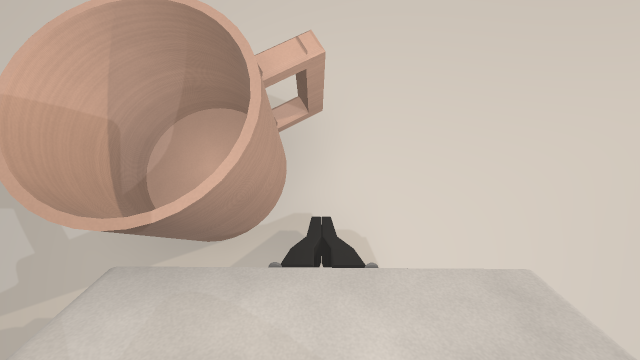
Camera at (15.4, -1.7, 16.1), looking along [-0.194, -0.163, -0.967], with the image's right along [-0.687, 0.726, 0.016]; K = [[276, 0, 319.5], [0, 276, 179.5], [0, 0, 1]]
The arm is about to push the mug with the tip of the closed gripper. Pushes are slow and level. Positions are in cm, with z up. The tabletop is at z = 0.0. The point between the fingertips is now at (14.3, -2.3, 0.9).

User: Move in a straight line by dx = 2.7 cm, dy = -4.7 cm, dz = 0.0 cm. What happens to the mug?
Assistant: It slides, and turns clockwise by about 20° (seen from above).

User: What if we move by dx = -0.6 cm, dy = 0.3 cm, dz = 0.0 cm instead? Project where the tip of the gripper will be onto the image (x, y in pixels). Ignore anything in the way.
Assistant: (332, 225)

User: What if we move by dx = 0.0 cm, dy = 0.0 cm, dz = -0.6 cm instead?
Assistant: (320, 230)

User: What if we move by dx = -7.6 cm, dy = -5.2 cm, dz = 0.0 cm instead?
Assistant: (344, 82)
